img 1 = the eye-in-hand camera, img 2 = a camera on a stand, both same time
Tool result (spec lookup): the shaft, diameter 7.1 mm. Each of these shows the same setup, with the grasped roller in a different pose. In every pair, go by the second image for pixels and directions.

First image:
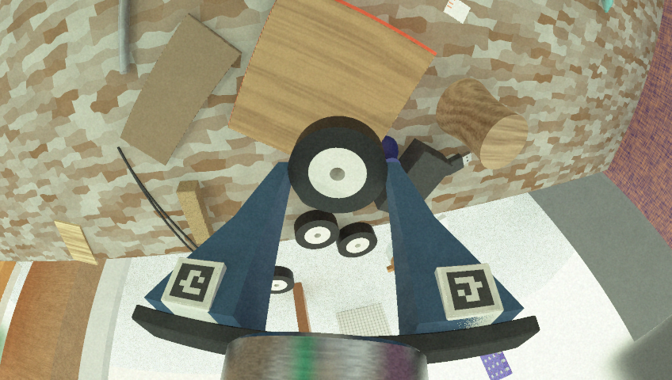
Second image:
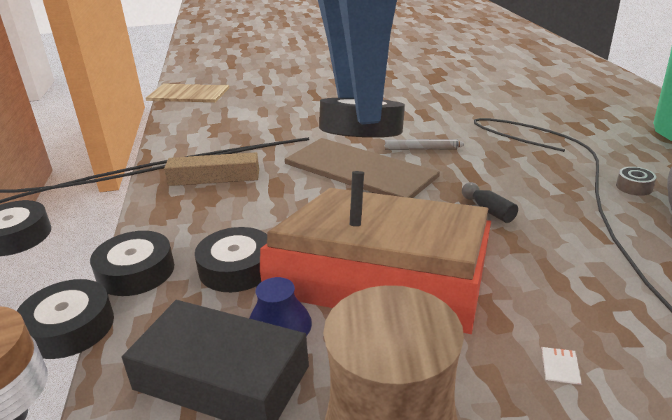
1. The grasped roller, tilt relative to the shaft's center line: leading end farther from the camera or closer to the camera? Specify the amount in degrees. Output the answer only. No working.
0 degrees
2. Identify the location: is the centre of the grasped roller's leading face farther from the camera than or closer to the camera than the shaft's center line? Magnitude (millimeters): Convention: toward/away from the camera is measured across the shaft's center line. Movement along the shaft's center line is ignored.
0.0 mm
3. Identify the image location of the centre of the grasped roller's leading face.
[360, 130]
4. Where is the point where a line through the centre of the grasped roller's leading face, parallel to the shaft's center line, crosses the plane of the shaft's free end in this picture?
[358, 172]
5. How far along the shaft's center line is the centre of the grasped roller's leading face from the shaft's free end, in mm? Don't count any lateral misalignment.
24.3 mm

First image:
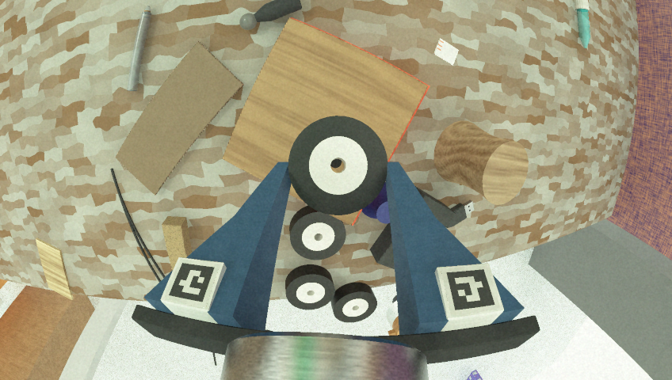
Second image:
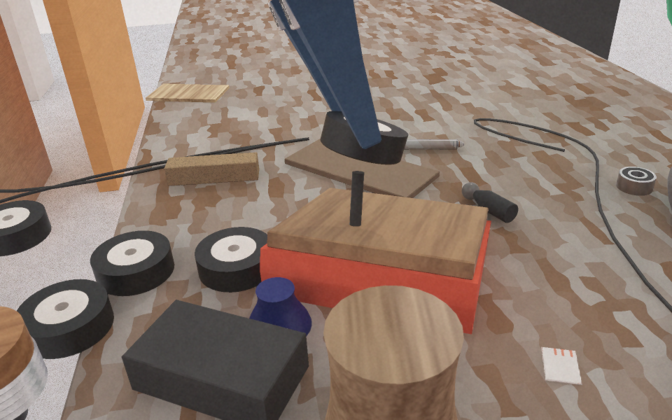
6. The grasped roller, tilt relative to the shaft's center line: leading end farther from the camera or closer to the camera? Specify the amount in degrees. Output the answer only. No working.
Farther, 2 degrees
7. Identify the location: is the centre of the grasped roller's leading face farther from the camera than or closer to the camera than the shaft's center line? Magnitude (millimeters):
Closer, 1.7 mm
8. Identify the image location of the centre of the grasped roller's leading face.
[360, 150]
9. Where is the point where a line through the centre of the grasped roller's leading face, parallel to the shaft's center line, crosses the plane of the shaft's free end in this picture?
[358, 172]
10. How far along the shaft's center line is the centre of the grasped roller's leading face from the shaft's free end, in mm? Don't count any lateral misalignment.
13.1 mm
